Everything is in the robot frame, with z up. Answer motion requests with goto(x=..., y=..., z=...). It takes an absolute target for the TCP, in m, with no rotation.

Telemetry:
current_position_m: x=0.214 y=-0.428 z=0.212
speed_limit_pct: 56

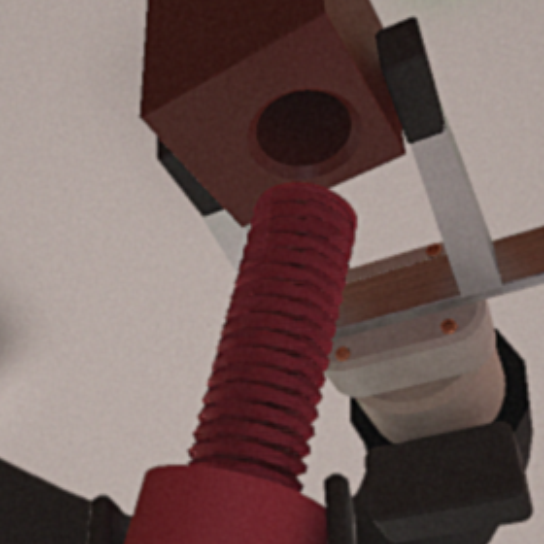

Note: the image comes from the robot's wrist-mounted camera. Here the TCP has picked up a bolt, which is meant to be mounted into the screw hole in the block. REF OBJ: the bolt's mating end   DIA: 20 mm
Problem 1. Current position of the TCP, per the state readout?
x=0.214 y=-0.428 z=0.212
